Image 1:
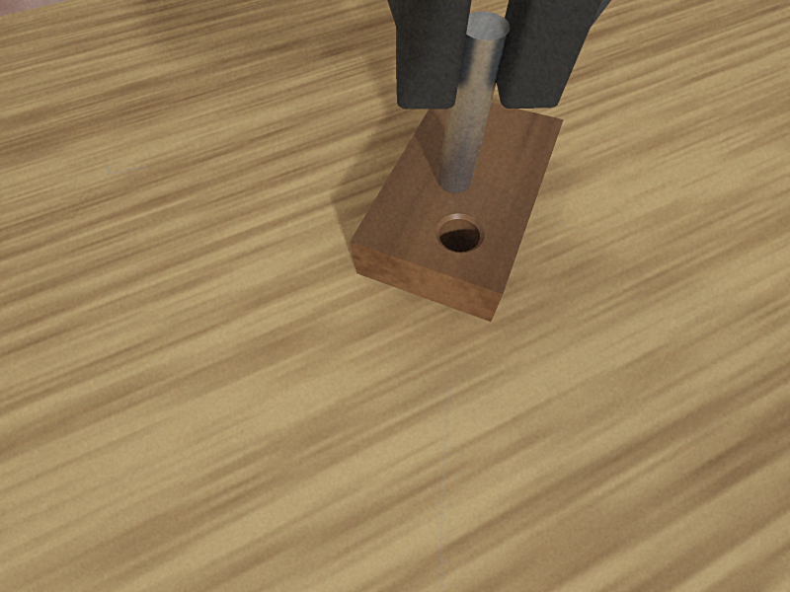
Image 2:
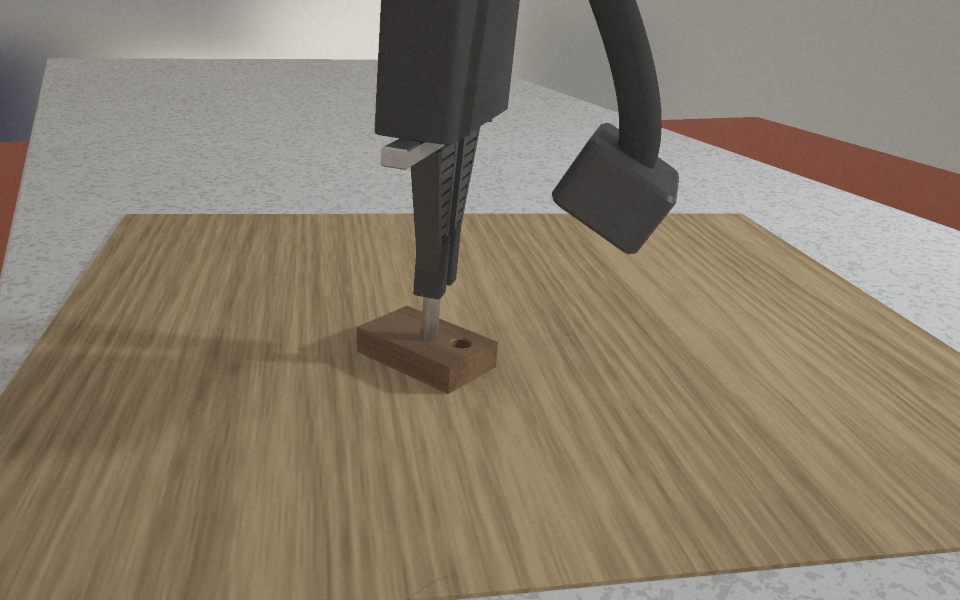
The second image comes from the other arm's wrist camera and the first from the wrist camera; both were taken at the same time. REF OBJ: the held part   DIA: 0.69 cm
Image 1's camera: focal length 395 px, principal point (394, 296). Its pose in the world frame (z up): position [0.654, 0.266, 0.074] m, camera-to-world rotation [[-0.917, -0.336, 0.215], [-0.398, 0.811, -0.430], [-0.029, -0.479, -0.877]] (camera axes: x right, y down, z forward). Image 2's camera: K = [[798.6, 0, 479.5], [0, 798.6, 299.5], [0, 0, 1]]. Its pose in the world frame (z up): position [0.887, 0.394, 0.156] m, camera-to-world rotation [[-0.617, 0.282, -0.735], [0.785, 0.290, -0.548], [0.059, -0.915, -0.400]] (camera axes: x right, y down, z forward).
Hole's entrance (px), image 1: (459, 232)
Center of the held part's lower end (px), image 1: (454, 180)
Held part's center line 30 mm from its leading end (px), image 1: (484, 28)
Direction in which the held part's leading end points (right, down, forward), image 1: [-0.01, 0.45, 0.89]
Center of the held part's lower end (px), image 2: (428, 336)
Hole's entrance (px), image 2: (460, 342)
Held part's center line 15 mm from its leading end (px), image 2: (431, 302)
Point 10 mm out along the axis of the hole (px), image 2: (462, 320)
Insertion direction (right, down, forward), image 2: [-0.06, 0.91, 0.40]
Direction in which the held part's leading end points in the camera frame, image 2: [-0.10, 0.92, 0.37]
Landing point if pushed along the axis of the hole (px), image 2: (428, 337)
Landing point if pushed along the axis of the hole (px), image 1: (454, 181)
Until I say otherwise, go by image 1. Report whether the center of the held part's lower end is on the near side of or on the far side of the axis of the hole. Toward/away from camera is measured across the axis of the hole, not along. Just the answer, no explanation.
Far side
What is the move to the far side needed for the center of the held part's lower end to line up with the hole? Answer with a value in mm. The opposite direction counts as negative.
-13.1
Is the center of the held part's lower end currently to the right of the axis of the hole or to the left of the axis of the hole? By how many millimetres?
Left, 2.7 mm
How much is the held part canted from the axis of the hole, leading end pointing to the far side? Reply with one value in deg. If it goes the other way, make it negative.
1.5
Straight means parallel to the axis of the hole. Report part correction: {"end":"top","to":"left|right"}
{"end":"top","to":"left"}
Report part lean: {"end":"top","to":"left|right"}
{"end":"top","to":"right"}
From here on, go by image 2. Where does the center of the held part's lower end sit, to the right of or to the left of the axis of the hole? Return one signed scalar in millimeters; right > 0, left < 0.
-12.9
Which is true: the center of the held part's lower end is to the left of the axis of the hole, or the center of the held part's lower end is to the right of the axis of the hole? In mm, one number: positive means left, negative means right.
12.9
